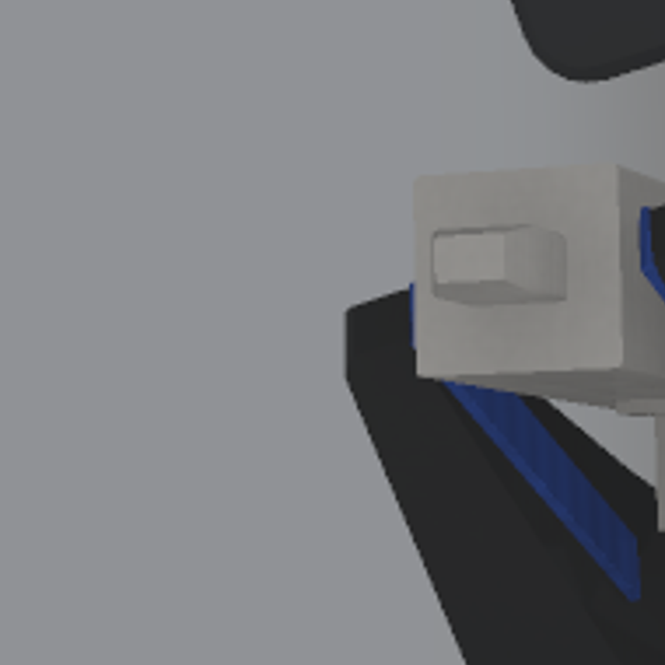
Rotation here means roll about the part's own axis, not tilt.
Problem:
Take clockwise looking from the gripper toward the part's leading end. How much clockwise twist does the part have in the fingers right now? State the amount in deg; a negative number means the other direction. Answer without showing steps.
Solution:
-14

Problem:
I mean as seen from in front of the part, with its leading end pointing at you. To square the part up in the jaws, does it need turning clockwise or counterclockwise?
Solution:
counterclockwise
